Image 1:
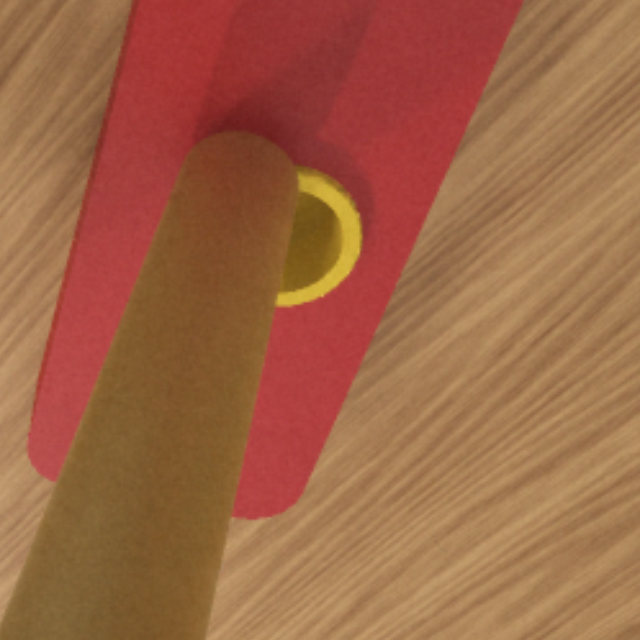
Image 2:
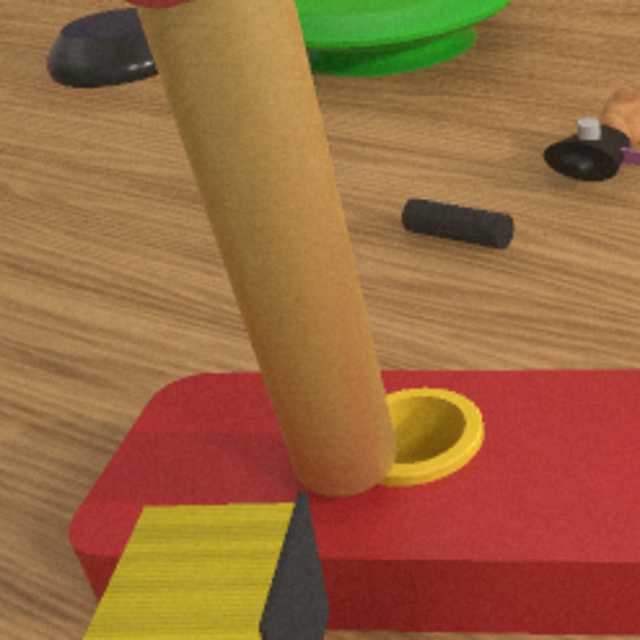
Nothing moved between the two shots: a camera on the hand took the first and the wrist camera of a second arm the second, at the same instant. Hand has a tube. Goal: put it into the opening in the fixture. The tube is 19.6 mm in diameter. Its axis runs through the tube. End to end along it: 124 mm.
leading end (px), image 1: x=239, y=184
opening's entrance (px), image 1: x=280, y=242
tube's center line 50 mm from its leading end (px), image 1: x=178, y=386
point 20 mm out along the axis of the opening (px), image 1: x=290, y=314
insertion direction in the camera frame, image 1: [0.00, -0.53, 0.85]
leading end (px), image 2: x=345, y=454
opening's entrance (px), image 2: x=412, y=428
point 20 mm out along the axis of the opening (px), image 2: x=395, y=345
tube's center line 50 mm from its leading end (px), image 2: x=288, y=254
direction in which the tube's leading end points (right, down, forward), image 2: [0.04, 0.70, 0.71]
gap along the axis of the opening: 2.1 mm
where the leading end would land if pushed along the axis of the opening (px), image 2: x=347, y=463
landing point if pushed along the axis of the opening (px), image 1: x=238, y=178
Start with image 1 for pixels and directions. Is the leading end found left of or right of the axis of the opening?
left
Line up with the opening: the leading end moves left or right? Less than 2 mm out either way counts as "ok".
right
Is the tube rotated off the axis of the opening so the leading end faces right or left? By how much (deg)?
right, 11 deg
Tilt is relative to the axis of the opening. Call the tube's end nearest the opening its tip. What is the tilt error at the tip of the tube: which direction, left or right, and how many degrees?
Right, 11°
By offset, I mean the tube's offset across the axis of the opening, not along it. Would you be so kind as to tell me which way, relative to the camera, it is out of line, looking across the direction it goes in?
Toward the camera
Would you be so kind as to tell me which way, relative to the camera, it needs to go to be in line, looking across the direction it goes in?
Away from the camera
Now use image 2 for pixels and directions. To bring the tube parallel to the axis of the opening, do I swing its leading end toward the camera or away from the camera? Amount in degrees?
toward, 11 deg
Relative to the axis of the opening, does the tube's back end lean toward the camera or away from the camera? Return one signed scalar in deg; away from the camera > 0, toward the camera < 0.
-11
